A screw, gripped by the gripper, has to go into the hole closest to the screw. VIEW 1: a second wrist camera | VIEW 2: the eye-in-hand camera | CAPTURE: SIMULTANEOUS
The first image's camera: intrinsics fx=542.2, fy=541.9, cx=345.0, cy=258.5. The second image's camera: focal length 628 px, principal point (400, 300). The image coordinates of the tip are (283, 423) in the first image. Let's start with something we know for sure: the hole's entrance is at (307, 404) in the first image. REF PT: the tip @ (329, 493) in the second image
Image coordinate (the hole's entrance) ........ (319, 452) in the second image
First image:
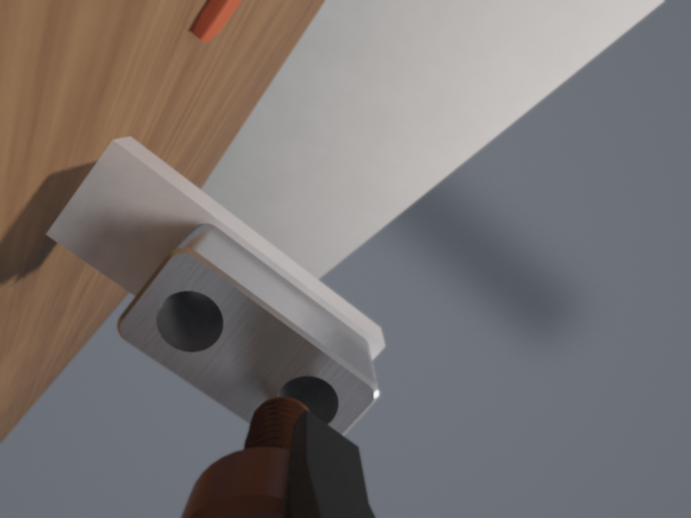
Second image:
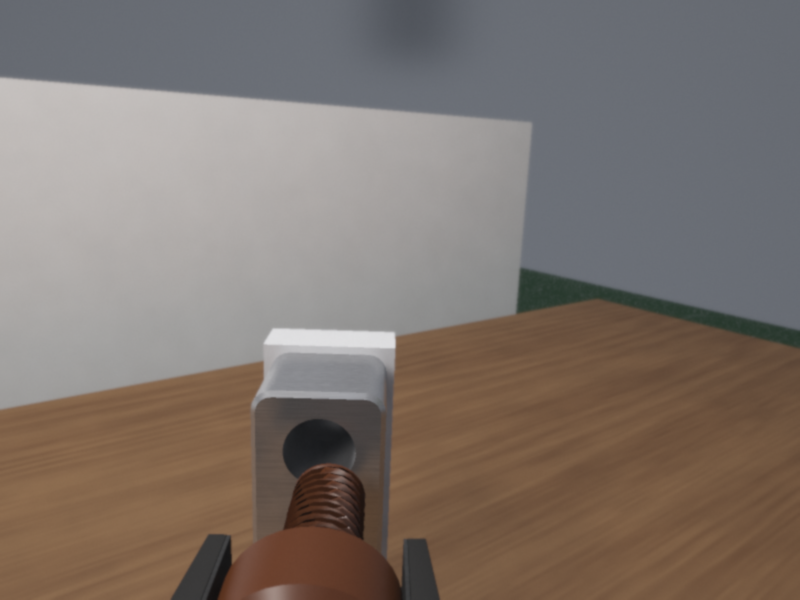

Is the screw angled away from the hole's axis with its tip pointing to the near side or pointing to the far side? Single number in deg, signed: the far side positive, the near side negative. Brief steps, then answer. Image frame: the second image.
If it were straight, the screw would be seen about 31° from end-on
It's seen about 33° from end-on
Its back end leans 33 - 31 = 2° to the far side, so its tip points to the near side
Final answer: -2
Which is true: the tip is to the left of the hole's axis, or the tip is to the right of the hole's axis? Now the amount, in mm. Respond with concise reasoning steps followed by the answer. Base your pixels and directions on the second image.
Tip at (329, 493), hole at (319, 452)
Gap along the axis ≈ 11.9 mm
Pushed straight in, it lands at (333, 472)
Its miss has a component of 17.4 px right
Scale that way ≈ 3.47 px/mm
Offset = 17.4 / 3.47 = 5.0 mm
Final answer: right, 5.0 mm
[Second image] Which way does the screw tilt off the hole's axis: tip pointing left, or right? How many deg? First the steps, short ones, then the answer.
Tip at (329, 493)
30 mm back along its center line: (317, 569)
If it were straight, that would be at (317, 565)
The difference has a component of 1.0 px right
At about 4.44 px/mm, that's 1.0 / 4.44 = 0.2 mm
Its back end leans asin(0.2 / 30) = 0° that way
Final answer: 0 degrees
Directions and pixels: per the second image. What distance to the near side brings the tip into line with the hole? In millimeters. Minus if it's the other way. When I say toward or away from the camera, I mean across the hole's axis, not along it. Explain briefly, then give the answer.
The second image: tip at (329, 493), hole at (319, 452)
The first image: tip at (283, 423), hole at (307, 404)
Let g be the gap along the axis, d the offset away from the second image's camera, and s the offset to the right in the second image
s ≈ 5.0 mm
In the second image it looks 10.1 mm out along the axis: 0.47 g + 0.88 d - 0.03 s = 10.1
In the first image it looks 6.0 mm out along the axis: 0.52 g - 0.61 d + 0.6 s = 6.0
Solving: g = 11.9 mm, d = 5.3 mm
Final answer: +5.3
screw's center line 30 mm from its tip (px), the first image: (271, 486)
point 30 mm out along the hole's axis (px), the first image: (304, 461)
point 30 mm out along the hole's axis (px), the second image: (306, 511)
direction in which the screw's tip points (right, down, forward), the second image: [-0.02, -0.27, 0.96]
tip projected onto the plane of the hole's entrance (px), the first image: (285, 402)
